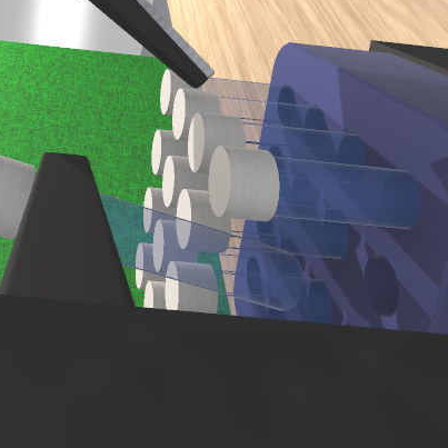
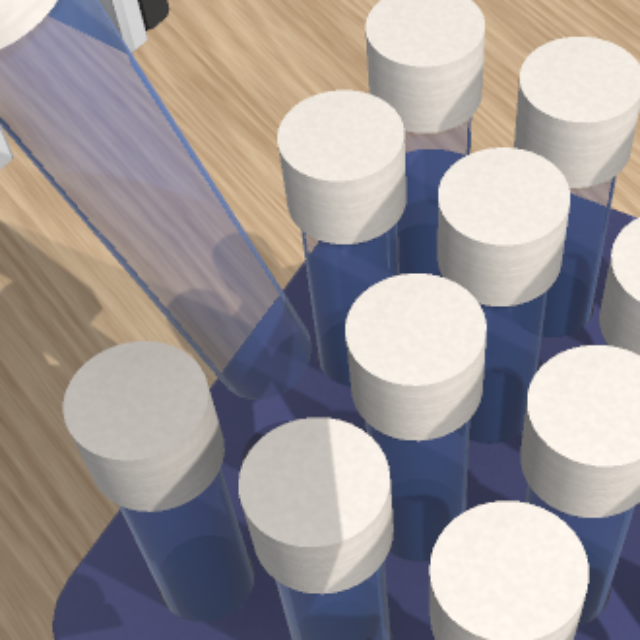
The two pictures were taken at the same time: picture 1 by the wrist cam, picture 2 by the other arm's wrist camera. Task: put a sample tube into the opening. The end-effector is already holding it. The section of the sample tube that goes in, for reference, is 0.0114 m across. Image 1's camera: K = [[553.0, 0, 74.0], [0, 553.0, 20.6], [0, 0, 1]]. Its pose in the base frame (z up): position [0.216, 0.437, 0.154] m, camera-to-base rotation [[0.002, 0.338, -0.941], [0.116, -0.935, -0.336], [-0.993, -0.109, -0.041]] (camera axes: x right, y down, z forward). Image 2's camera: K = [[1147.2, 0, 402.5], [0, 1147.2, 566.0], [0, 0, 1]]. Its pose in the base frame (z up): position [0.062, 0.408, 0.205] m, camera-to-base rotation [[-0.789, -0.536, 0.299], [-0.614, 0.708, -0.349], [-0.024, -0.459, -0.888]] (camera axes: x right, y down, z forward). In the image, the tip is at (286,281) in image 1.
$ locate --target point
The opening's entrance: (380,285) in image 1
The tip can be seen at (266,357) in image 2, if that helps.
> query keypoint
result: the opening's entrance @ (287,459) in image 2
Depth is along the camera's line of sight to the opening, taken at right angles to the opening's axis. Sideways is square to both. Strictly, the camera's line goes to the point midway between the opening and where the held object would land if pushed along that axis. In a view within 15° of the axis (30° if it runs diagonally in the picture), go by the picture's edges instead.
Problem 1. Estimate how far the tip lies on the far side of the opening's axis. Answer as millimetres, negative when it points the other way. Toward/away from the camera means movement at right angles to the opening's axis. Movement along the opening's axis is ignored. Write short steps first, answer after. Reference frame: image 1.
Image 1: tip at (286,281), opening at (380,285)
Image 2: tip at (266,357), opening at (287,459)
Let g be the gap along the axis, d the offset away from image 1's camera, and s the offset downward in image 1
s ≈ 0.9 mm
In image 1 it looks 17.2 mm out along the axis: 0.85 g + 0.52 d = 17.2
In image 2 it looks 0.0 mm across the axis (right is positive): 0.99 d + 0.13 s = 0.0
Solving: g = 20.3 mm, d = -0.1 mm
Answer: -0.1
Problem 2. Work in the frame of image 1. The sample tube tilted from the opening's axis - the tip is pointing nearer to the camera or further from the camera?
further
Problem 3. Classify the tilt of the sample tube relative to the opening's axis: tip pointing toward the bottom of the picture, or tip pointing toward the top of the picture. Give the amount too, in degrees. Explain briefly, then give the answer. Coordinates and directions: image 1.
Tip at (286,281)
50 mm back along its center line: (61,213)
If it were straight, that would be at (45,259)
The difference has a component of 45.1 px toward the top of the picture
At about 5.46 px/mm, that's 45.1 / 5.46 = 8.3 mm
Its tail end leans asin(8.3 / 50) = 10° that way, so its tip points toward the bottom of the picture
Answer: down, 10 degrees
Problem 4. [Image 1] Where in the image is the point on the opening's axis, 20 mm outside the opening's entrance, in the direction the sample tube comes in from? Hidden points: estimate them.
(286,276)
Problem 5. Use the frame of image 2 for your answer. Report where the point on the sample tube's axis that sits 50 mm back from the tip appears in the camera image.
(41,55)
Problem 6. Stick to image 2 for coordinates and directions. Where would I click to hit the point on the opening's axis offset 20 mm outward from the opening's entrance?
(267,364)
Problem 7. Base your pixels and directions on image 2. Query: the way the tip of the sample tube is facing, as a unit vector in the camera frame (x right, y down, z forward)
[0.22, 0.28, 0.93]
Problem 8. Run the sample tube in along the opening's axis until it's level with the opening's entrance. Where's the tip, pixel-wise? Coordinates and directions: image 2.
(286,453)
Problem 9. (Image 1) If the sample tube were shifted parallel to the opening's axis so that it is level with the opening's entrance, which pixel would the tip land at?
(381,290)
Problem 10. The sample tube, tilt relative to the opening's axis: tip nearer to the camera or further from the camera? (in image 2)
further
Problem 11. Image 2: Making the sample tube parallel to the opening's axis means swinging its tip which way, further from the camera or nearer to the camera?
nearer
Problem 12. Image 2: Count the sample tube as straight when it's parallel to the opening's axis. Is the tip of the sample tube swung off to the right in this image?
Yes.
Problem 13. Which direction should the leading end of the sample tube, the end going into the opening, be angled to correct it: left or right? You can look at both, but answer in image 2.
left
